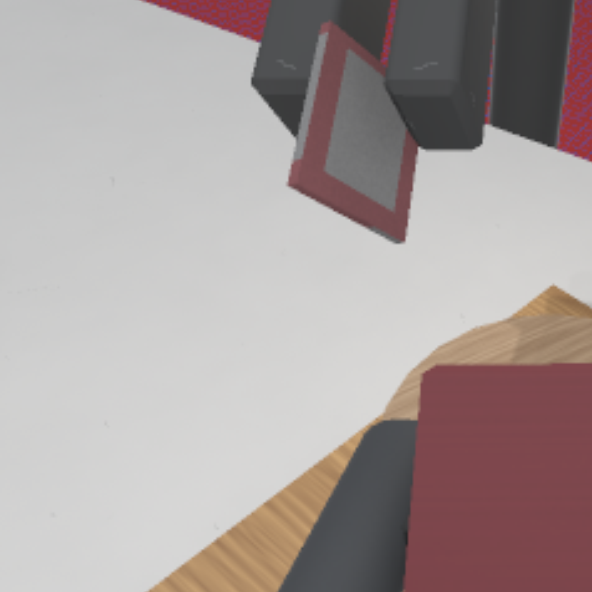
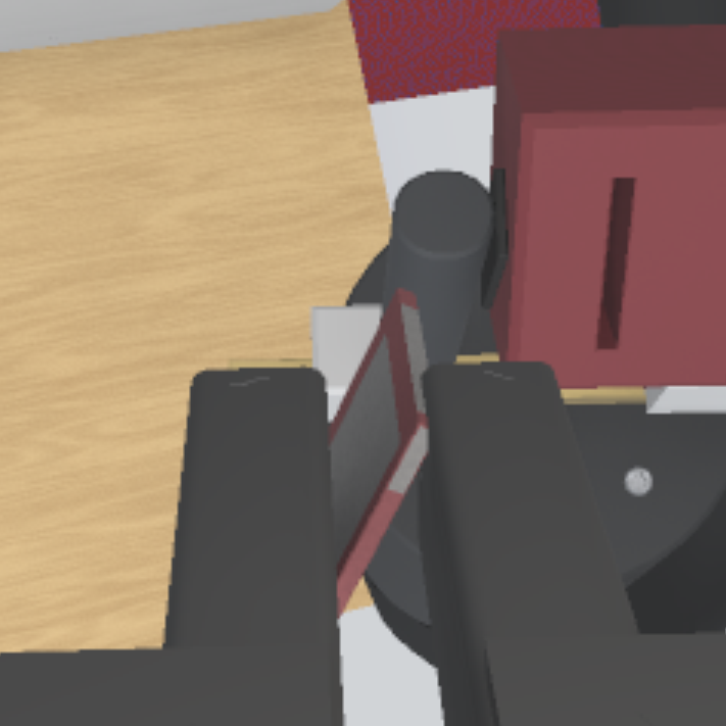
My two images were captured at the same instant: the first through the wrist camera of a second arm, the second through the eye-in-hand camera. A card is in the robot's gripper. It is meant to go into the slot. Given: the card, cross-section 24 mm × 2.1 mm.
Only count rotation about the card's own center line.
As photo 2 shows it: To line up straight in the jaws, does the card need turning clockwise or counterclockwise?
Counterclockwise
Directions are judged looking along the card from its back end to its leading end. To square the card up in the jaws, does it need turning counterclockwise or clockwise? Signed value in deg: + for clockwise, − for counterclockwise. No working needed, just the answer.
-24.4
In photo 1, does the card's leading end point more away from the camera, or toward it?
Toward
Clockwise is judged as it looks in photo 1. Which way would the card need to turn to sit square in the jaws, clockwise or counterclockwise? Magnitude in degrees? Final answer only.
Clockwise, 24.4°
